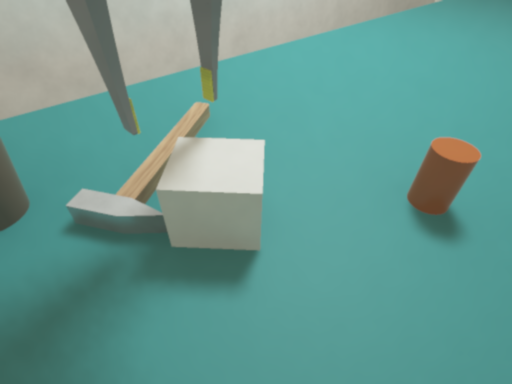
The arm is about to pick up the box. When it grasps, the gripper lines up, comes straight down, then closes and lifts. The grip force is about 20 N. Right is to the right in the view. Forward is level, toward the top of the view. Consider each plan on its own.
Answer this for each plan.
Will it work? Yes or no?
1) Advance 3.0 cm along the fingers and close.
No
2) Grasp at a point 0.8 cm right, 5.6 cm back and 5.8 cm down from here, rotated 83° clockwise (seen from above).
No
